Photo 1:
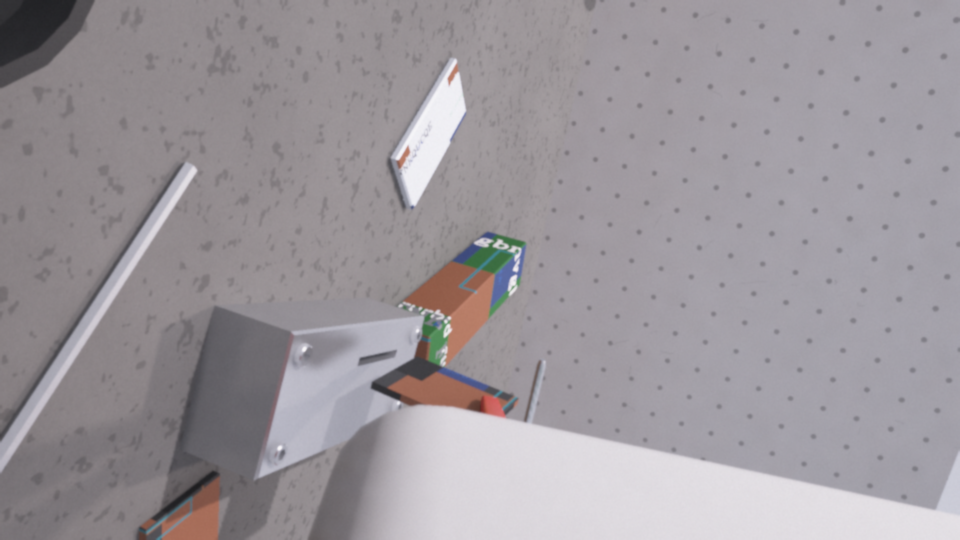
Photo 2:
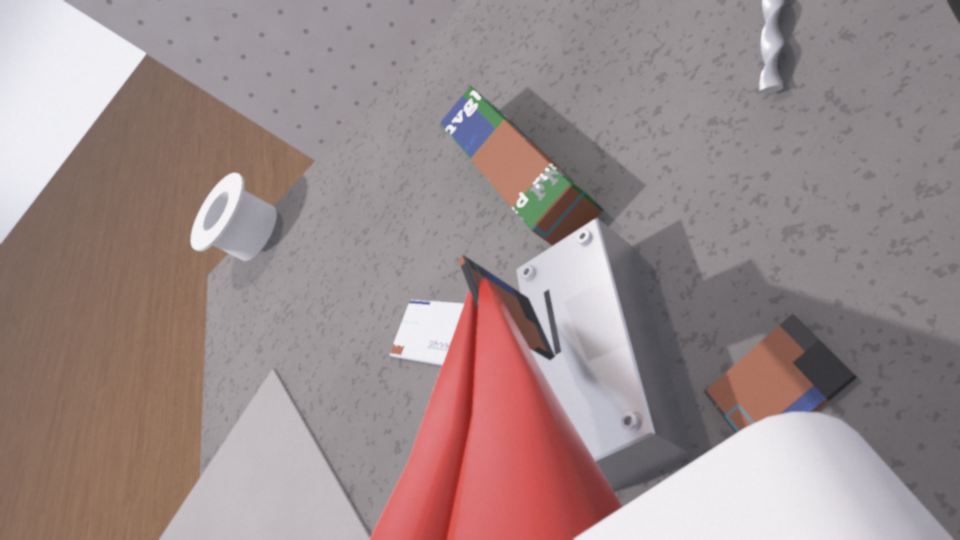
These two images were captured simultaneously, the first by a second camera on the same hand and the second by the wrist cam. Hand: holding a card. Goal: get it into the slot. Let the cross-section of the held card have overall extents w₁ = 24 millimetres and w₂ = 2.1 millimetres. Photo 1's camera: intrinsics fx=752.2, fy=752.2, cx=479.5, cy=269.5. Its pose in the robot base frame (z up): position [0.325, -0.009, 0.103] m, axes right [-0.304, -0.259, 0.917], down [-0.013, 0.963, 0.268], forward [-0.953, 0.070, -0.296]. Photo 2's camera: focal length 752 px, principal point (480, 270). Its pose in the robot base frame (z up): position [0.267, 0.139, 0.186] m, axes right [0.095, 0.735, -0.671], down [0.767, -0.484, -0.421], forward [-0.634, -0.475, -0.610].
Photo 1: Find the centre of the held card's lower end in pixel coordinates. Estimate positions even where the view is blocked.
(394, 371)
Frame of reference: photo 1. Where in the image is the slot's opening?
(378, 357)
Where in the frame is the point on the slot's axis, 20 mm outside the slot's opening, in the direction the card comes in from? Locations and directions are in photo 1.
(442, 379)
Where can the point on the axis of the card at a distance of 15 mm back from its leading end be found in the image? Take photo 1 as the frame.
(443, 392)
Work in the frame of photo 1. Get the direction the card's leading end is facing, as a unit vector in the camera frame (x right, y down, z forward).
[-0.89, -0.32, 0.34]
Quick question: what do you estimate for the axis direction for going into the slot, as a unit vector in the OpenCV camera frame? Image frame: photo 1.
[-0.92, -0.27, 0.30]
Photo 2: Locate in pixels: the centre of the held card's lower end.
(539, 328)
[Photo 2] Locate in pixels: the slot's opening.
(552, 321)
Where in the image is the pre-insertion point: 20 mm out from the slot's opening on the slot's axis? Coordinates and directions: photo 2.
(510, 295)
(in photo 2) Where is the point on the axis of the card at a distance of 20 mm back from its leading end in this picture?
(498, 303)
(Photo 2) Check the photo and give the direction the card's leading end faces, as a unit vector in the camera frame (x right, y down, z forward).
[0.63, 0.41, 0.66]
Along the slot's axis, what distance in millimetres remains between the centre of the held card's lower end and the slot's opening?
8.5 mm
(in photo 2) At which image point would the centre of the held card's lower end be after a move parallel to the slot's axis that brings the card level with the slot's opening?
(556, 338)
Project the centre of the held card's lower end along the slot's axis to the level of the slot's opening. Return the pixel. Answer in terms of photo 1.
(366, 361)
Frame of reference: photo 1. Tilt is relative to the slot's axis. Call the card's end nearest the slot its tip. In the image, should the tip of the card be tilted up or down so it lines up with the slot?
down
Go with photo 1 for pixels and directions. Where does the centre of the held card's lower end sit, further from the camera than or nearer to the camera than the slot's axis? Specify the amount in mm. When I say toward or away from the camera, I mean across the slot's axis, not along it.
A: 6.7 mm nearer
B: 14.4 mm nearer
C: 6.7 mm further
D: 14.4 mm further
A
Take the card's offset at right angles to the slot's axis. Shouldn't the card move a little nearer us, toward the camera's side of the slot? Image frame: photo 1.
No
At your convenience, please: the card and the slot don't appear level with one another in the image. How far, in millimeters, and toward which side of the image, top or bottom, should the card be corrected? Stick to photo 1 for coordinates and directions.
Toward the top, 2.1 mm
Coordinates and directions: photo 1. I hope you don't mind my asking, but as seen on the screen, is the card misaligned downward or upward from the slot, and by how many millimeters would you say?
Downward, 2.1 mm
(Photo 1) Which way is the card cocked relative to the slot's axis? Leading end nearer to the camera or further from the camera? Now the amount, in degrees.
Further, 2 deg
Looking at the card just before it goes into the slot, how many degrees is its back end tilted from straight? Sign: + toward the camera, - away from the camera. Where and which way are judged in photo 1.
+2°
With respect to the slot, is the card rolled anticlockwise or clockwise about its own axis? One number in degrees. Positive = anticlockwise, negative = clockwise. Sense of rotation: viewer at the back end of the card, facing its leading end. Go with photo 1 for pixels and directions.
11
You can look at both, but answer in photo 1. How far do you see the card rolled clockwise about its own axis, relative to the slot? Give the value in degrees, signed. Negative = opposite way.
-11
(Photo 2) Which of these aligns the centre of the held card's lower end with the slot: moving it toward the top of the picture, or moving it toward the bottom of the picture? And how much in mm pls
Up, 3.9 mm
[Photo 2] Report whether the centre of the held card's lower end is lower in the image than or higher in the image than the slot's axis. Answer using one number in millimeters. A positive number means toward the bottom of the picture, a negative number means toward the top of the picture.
3.9
